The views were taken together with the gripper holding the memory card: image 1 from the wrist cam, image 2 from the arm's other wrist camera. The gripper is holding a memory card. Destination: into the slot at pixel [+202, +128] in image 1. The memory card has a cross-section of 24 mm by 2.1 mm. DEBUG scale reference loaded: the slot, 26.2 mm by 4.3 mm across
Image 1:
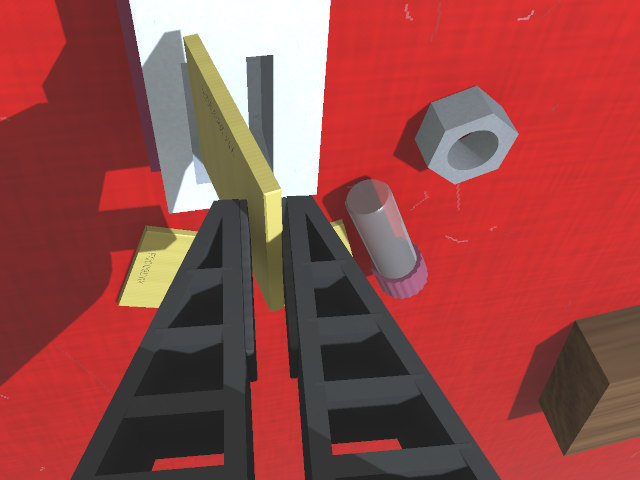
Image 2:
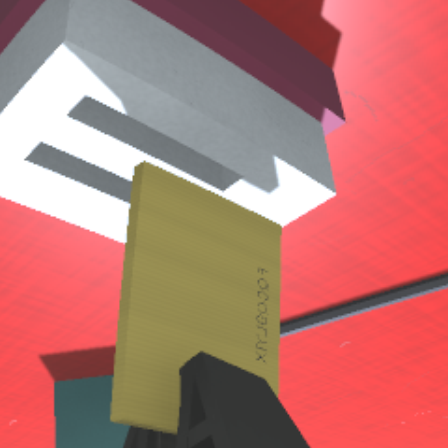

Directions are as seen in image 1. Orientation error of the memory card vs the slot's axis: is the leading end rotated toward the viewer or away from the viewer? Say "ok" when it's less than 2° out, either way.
ok
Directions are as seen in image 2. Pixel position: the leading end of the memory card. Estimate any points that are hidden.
(212, 196)
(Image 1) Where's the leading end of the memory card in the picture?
(199, 102)
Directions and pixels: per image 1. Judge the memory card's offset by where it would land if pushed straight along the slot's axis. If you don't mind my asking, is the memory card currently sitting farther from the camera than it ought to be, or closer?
closer
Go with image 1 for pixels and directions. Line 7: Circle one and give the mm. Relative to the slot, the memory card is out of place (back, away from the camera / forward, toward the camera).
Forward, toward the camera, 8.7 mm
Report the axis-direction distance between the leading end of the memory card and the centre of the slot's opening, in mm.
4.2
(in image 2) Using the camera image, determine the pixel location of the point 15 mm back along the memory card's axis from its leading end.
(206, 301)
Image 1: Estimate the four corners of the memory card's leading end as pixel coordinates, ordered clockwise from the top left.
(182, 35), (197, 32), (214, 158), (202, 161)
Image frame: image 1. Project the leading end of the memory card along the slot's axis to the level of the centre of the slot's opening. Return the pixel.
(196, 85)
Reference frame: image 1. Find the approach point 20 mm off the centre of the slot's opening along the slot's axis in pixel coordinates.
(217, 217)
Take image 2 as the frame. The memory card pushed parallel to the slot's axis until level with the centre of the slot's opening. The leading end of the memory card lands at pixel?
(210, 171)
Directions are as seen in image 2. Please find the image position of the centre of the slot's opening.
(160, 146)
